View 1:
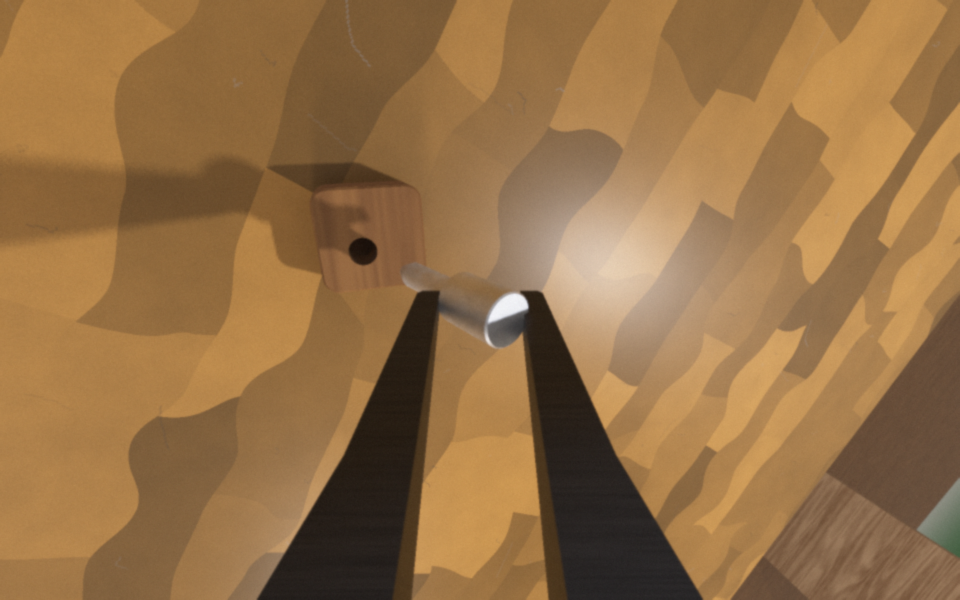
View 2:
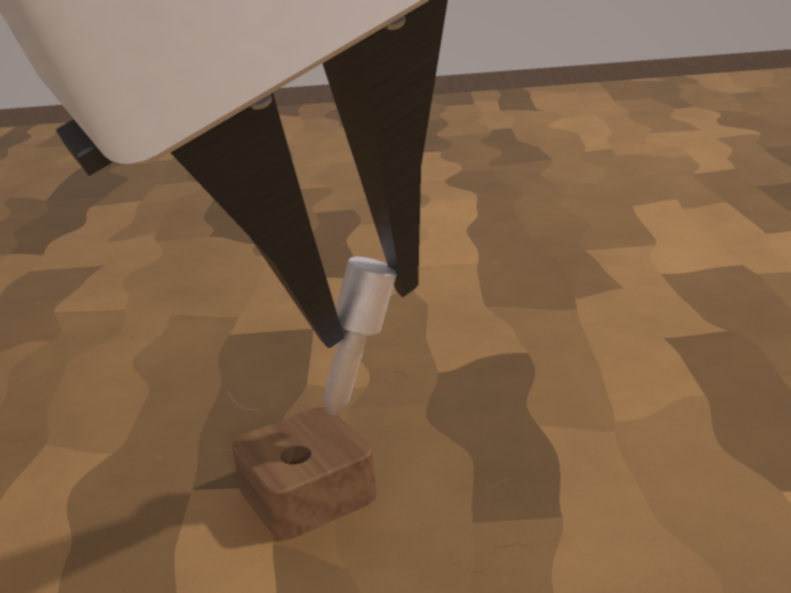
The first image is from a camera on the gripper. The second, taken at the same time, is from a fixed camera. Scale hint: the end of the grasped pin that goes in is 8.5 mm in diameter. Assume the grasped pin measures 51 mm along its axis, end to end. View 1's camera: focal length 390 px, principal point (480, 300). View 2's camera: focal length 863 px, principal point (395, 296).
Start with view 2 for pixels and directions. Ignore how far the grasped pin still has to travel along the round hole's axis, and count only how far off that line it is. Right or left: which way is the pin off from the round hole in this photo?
It's off to the right.

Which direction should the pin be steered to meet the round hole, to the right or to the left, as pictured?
It should be steered to the left.

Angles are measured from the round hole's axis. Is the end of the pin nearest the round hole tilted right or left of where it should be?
left

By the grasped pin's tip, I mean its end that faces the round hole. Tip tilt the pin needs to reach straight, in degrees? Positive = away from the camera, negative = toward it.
+6.2°
